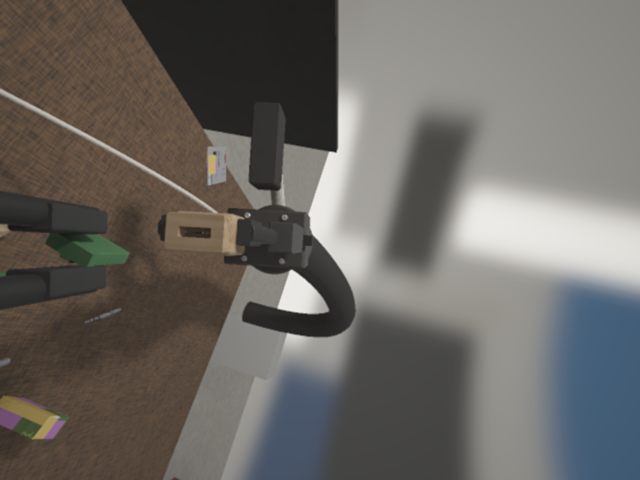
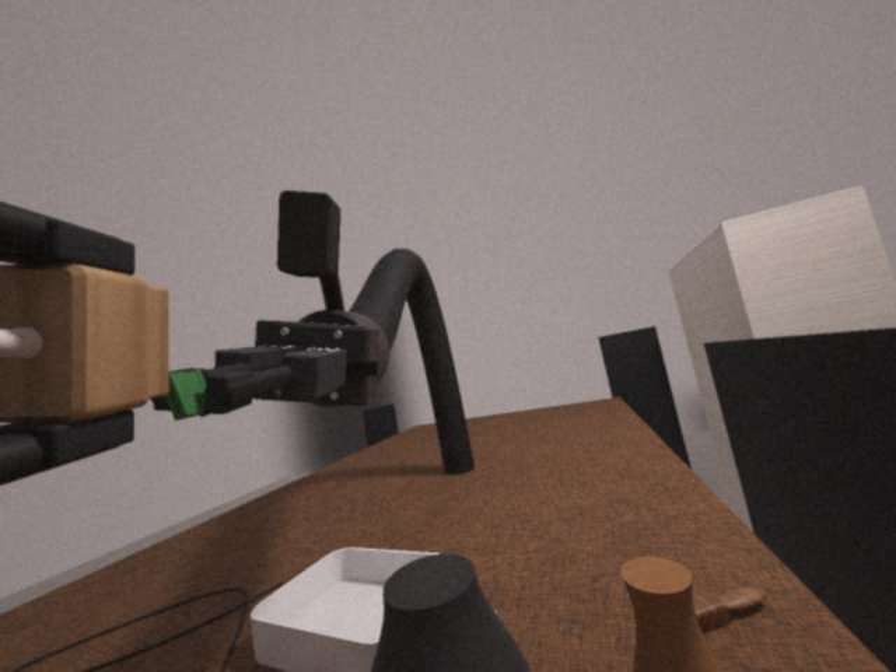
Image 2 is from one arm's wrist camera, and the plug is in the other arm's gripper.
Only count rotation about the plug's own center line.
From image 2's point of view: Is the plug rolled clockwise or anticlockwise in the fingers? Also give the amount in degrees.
28° anticlockwise
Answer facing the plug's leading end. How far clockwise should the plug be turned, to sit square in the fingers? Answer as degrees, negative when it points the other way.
28
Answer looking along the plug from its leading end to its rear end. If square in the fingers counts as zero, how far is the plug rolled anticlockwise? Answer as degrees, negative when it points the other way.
28
